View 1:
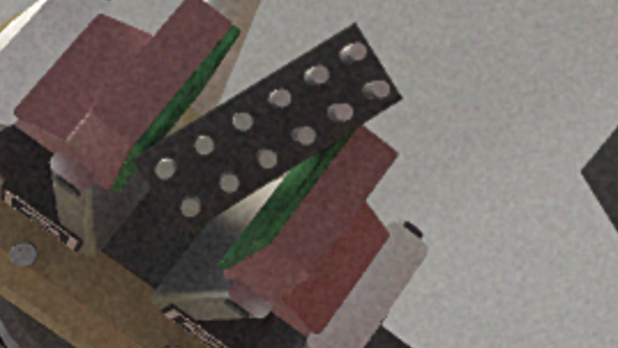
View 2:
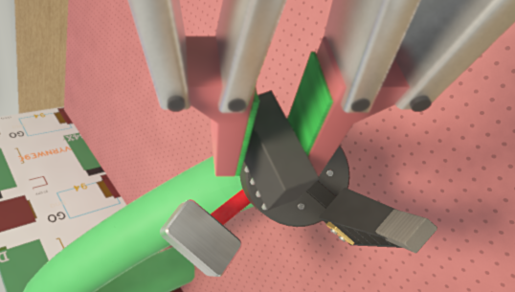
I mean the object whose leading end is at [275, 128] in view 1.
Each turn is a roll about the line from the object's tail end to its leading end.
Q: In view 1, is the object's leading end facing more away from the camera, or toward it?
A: toward
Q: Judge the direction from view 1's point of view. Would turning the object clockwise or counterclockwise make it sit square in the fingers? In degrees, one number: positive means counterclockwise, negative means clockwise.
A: 20
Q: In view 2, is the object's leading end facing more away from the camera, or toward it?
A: away
